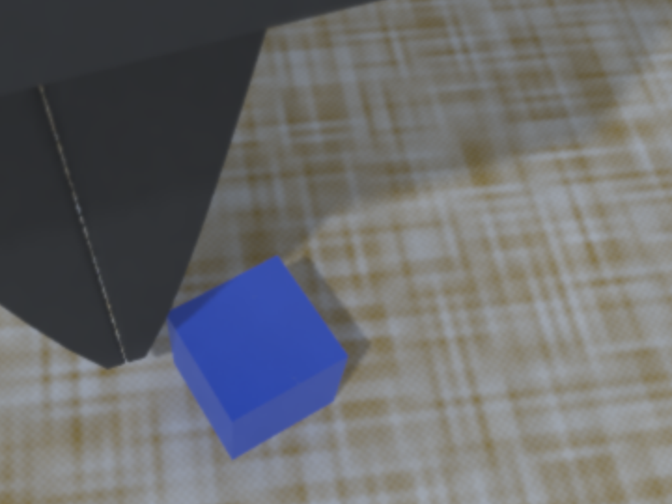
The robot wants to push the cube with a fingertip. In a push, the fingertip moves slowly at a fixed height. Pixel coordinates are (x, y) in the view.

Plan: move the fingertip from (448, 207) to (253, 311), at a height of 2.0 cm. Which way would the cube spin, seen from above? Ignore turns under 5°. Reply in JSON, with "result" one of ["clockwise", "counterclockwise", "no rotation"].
{"result": "counterclockwise"}
